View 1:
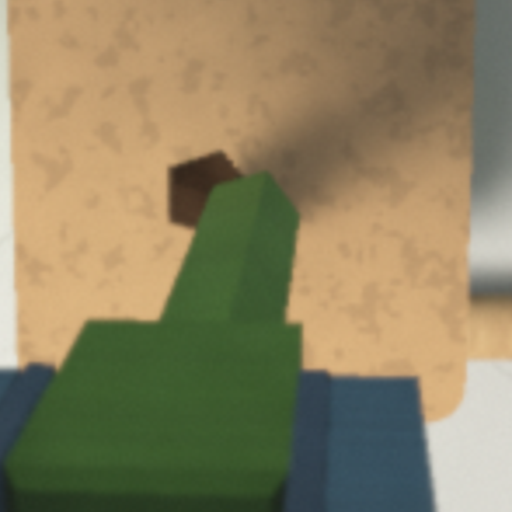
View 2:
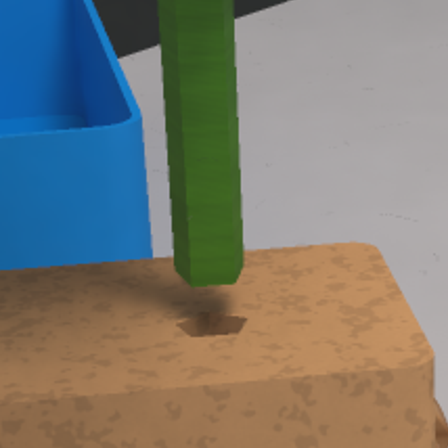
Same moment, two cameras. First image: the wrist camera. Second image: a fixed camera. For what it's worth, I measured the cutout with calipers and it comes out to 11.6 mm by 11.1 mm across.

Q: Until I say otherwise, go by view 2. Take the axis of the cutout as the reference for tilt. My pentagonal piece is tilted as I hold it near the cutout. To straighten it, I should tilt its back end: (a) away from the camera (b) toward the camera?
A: a

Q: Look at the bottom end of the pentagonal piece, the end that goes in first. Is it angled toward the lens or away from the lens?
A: away

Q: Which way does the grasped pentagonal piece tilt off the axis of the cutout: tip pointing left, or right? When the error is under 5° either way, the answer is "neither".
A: neither

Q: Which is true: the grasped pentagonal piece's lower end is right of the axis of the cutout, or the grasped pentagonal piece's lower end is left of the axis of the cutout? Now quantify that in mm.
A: 0 mm

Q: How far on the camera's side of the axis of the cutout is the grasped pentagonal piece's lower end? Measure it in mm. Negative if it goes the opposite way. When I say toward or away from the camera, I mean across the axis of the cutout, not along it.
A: -6

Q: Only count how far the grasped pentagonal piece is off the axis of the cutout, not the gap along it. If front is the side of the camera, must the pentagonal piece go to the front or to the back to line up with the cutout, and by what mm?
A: To the front, 6 mm.
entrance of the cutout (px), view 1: (208,194)
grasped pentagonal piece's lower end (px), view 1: (252,214)
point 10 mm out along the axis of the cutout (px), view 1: (207,218)
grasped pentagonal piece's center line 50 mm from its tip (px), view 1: (201,401)
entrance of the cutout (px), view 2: (212,323)
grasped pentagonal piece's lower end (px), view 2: (210,272)
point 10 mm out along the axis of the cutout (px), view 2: (208,264)
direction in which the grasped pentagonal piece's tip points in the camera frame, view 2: [0.01, 0.85, 0.53]
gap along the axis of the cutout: 7 mm
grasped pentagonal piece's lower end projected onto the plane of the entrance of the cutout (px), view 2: (213,311)
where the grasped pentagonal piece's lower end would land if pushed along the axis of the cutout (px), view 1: (251,198)

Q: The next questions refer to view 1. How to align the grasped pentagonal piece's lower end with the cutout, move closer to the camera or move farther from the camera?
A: closer
